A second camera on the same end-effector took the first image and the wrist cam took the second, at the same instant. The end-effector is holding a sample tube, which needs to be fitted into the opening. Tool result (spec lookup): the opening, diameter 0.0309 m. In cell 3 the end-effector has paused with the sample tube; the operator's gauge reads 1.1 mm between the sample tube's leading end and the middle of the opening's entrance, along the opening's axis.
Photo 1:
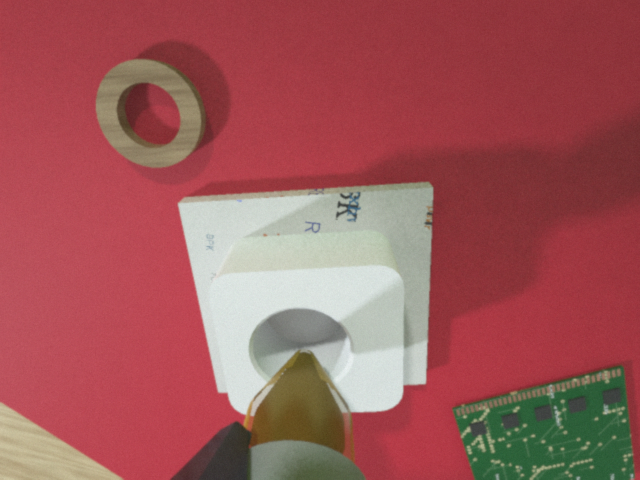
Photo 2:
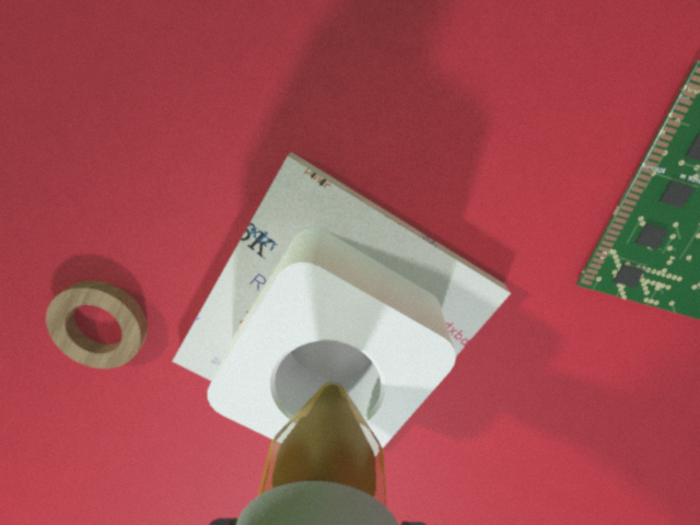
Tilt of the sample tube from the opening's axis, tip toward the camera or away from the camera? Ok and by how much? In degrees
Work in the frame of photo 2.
0°

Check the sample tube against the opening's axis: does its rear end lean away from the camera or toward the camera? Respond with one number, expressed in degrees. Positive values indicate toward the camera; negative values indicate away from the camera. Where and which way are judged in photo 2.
0

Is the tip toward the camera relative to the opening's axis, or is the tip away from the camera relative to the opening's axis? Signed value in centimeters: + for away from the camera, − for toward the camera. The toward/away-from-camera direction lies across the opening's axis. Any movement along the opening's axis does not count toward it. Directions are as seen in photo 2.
0.0
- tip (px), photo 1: [304, 357]
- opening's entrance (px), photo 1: [301, 352]
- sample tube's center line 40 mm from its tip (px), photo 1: [294, 475]
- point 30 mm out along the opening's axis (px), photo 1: [294, 430]
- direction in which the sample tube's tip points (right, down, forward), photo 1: [0.02, -0.40, 0.92]
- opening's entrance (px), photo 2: [327, 388]
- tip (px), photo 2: [332, 390]
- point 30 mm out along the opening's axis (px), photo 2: [317, 474]
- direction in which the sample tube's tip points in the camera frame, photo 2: [0.03, -0.40, 0.92]
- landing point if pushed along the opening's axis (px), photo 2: [333, 388]
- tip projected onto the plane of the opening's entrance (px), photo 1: [304, 355]

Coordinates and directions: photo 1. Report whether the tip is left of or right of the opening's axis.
right
